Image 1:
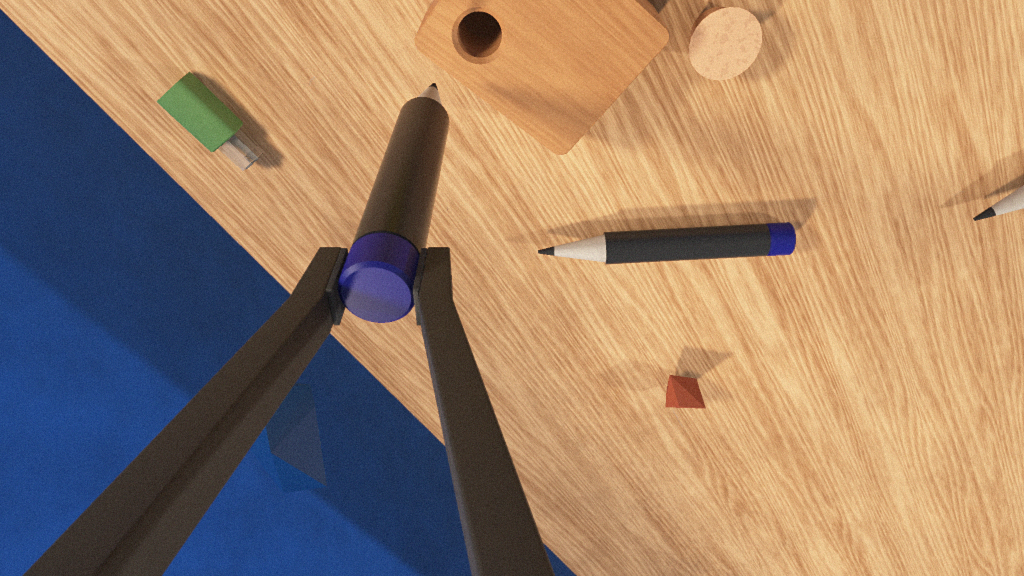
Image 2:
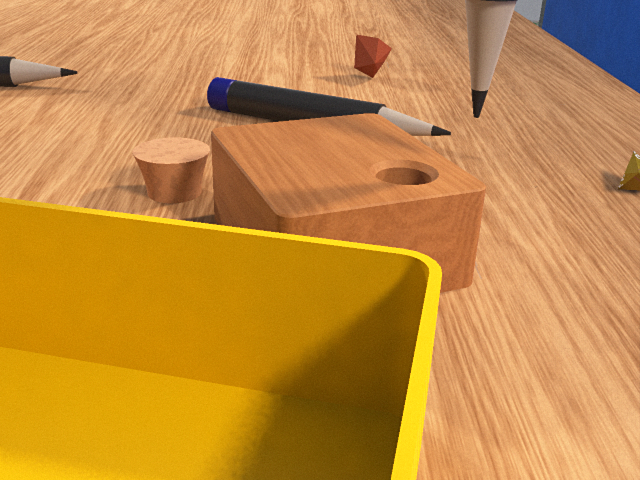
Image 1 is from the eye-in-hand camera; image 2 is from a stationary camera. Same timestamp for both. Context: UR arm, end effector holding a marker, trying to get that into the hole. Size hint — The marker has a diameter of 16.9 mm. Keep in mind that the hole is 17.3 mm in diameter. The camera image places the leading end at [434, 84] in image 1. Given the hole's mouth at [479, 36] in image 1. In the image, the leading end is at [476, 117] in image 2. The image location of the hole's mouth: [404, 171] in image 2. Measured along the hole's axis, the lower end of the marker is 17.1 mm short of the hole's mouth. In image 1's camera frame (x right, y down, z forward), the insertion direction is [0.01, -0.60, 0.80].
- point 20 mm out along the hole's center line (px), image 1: [476, 52]
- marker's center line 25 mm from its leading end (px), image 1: [427, 110]
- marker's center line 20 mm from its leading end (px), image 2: [484, 49]
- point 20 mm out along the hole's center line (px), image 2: [409, 108]
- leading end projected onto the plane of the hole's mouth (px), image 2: [469, 170]
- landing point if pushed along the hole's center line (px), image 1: [438, 69]
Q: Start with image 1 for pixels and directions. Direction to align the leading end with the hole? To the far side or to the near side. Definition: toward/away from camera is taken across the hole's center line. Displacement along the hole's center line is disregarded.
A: near side
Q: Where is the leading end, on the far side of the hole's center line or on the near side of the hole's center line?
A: far side
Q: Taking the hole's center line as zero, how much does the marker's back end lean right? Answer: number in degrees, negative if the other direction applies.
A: 0
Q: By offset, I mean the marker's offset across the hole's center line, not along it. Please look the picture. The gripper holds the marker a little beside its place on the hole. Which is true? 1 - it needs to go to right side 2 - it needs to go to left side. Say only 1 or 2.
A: 1
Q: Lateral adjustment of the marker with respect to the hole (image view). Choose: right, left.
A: Right
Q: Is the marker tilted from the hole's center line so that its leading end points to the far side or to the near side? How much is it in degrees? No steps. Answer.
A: 0 degrees
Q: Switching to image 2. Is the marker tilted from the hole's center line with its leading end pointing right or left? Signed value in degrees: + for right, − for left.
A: 1
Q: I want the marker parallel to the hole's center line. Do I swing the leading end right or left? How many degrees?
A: 1 degree left
